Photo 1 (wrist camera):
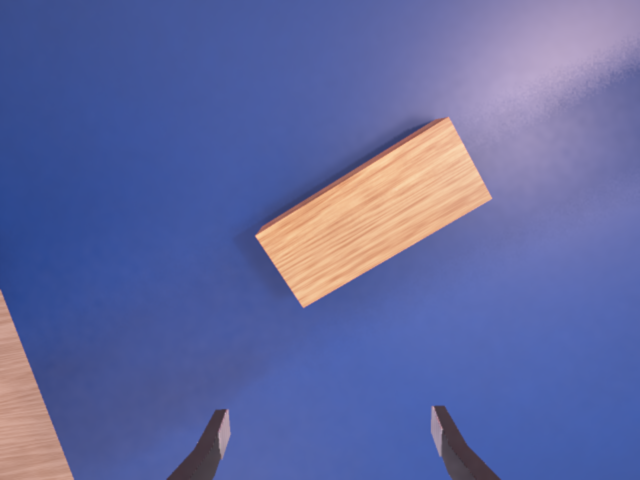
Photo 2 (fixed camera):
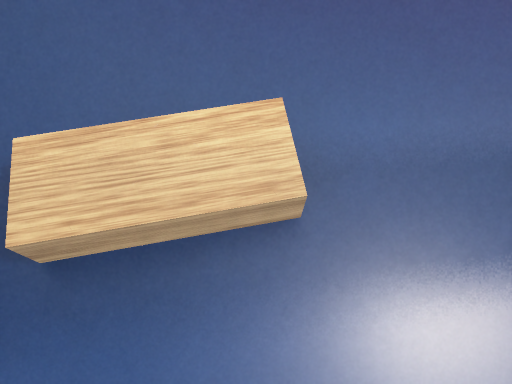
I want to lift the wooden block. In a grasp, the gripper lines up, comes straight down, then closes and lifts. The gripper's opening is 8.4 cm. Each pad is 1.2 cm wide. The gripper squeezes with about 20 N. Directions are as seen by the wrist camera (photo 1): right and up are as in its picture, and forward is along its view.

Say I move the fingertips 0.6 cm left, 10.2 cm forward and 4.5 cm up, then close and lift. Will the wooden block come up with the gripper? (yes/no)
no
